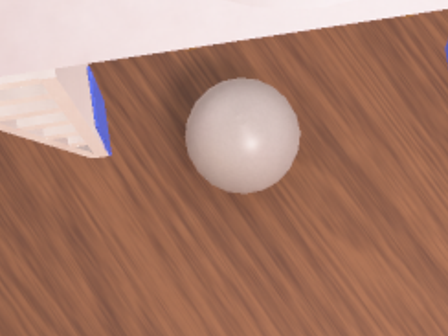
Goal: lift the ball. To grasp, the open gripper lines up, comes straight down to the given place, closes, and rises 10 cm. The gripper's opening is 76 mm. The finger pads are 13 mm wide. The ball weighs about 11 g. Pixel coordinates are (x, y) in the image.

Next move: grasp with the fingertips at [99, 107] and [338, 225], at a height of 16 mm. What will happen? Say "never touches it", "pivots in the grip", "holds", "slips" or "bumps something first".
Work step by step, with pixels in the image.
Way in: clear.
The fingers overlap it by 15 mm from their tips.
Width at the pads: 30 mm
Once gripped, the pads press on it about 20° from head-on.
Weight: about 11 g
Center of mass: [242, 136], 10 mm horizontally from the middle of where it's gripped
The pads can hold that.
Answer: holds
